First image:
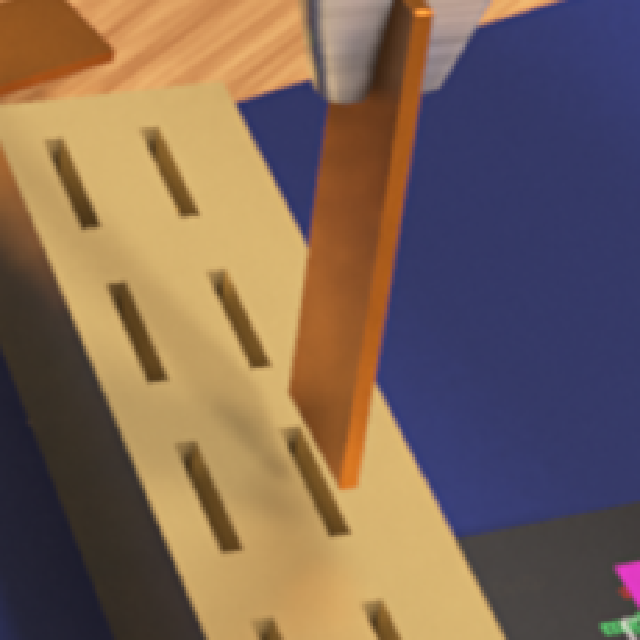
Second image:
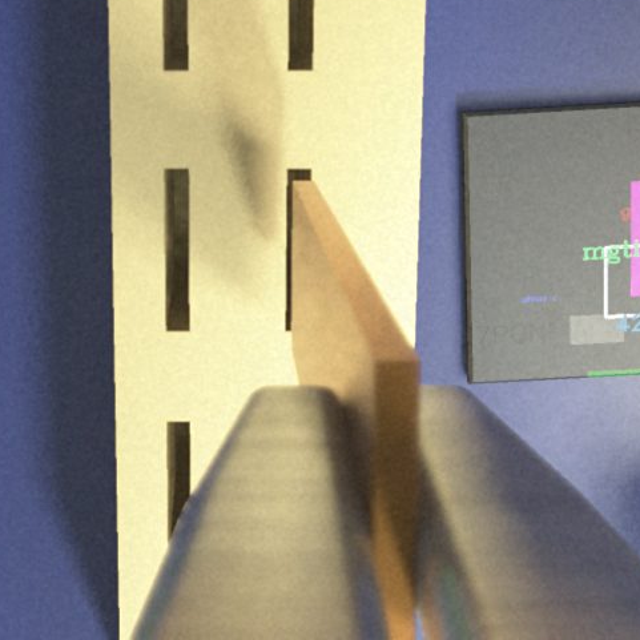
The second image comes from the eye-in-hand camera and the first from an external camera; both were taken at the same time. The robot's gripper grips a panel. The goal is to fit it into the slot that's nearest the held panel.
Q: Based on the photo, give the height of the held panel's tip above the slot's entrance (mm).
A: 7.8 mm
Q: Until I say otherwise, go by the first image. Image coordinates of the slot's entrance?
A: (314,480)
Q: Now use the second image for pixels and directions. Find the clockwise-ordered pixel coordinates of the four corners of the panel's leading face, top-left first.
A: (292,180), (314,180), (312,349), (291,349)
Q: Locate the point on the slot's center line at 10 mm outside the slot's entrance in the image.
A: (303,272)
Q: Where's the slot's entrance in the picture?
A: (298,251)
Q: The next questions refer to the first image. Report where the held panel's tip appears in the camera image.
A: (322,440)
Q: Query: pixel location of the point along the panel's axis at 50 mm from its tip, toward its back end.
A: (365,152)
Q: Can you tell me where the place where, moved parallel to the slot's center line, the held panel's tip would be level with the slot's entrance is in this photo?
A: (314,479)
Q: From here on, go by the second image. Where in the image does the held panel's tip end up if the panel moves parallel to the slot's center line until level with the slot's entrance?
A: (298,249)
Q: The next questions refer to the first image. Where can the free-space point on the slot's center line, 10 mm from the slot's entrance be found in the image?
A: (324,430)
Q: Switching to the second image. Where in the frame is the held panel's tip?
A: (302,265)
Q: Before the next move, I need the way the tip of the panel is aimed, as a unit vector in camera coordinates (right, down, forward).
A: [0.00, -0.11, 0.99]
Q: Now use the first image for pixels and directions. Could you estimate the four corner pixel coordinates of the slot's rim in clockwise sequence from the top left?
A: (278,428), (300,425), (351,534), (329,537)
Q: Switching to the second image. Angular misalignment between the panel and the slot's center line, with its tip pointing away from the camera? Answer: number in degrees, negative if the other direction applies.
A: 4.0
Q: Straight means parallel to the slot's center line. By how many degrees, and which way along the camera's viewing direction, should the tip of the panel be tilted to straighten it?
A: 4.0° toward the camera
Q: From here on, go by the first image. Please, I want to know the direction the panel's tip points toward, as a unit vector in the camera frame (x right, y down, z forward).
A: [-0.07, 0.78, 0.62]
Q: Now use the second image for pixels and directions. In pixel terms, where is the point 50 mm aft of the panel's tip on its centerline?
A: (343,389)
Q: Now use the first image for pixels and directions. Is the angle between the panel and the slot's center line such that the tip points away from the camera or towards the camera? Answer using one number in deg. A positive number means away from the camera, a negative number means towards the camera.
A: -3.6
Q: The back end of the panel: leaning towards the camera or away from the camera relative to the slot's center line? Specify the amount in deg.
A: Away, 3.6°
